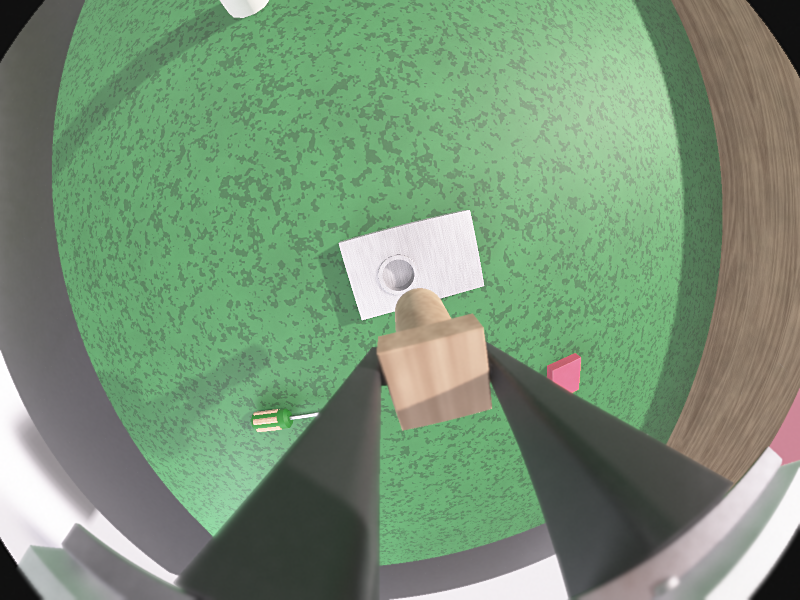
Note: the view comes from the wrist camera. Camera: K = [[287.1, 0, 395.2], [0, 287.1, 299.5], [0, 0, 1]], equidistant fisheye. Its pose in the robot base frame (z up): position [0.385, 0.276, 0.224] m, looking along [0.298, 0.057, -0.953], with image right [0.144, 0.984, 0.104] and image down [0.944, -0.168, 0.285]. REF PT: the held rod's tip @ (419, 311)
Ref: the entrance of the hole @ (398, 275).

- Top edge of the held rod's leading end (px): (419, 288)
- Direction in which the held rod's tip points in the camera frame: [-0.02, -0.30, 0.95]
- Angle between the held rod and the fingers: 0°
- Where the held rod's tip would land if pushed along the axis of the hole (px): (398, 274)
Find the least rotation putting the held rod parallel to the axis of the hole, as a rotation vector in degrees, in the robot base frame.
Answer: [-5, 0, 0]
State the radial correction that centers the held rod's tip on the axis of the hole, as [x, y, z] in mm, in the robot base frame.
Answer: [0.5, 0.0, 0.0]
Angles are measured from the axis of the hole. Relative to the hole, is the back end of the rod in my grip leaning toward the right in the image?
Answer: No
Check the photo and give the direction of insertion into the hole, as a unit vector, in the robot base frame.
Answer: [0.00, 0.00, -1.00]
